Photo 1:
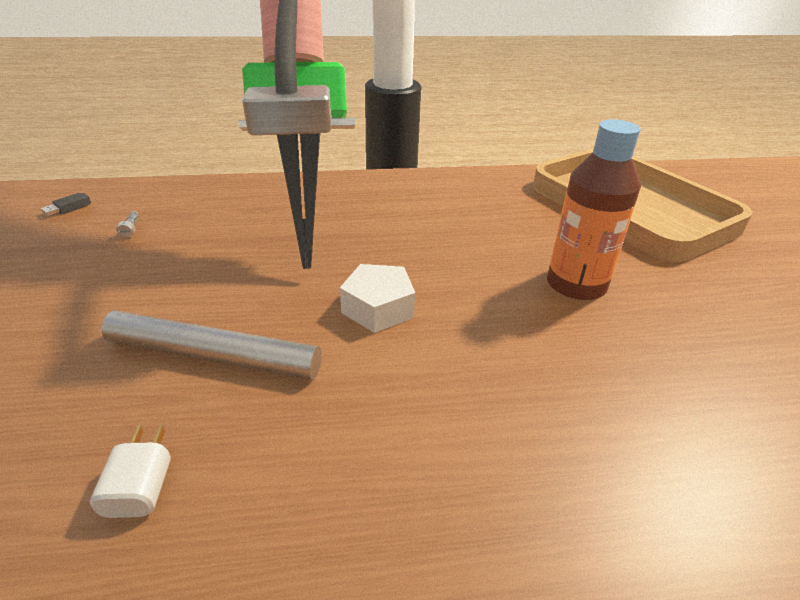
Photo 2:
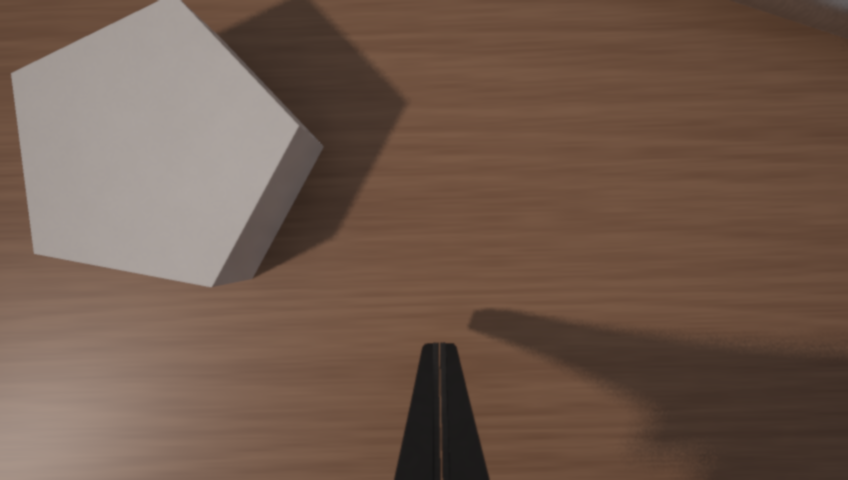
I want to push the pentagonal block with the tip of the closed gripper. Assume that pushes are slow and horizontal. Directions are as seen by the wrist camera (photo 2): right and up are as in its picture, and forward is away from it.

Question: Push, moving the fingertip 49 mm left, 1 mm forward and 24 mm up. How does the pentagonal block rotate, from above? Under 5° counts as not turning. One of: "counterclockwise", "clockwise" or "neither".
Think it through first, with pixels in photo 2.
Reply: The push goes from (439, 349) to (212, 238).
In photo 2, it goes mostly left.
The center of mass is at (174, 155).
The push's line passes below the center of mass.
Pushing left, below the center of mass, turns it clockwise.
Answer: clockwise

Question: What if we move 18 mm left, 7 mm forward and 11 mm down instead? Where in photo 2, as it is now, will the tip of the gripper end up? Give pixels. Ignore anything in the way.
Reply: (360, 393)

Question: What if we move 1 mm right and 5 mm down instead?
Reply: (442, 372)
